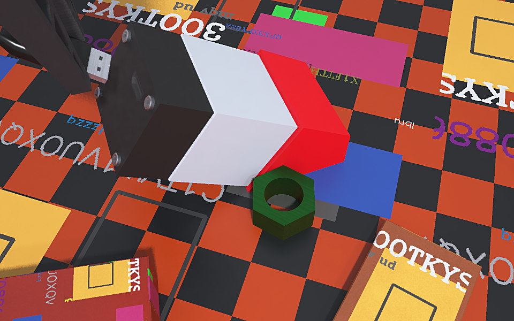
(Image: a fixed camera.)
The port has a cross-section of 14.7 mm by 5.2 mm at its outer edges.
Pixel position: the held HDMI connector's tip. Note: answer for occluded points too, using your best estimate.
(107, 70)

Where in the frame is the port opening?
(136, 86)

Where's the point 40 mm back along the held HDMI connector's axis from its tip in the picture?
(5, 31)

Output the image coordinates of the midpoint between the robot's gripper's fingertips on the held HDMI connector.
(77, 61)

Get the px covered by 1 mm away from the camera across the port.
1.0

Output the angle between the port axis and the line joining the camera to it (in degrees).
65°

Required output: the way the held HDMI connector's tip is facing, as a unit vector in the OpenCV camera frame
[0.82, 0.29, 0.49]

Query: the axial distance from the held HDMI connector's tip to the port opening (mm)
15 mm

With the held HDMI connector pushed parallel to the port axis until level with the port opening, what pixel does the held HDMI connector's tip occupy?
(141, 77)

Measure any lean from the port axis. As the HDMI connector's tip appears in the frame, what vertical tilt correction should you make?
Tip tilted up

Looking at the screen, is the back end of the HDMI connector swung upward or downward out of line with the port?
upward

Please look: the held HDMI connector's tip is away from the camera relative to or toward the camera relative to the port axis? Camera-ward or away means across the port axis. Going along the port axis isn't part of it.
toward

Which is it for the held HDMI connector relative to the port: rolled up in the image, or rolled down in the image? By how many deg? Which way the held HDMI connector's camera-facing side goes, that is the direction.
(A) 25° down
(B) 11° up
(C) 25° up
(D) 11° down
D

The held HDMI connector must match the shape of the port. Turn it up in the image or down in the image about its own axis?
up

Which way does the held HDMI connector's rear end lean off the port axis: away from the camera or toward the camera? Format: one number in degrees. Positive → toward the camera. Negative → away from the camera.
-11

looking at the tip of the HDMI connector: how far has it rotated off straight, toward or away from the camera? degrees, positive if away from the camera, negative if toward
-11°
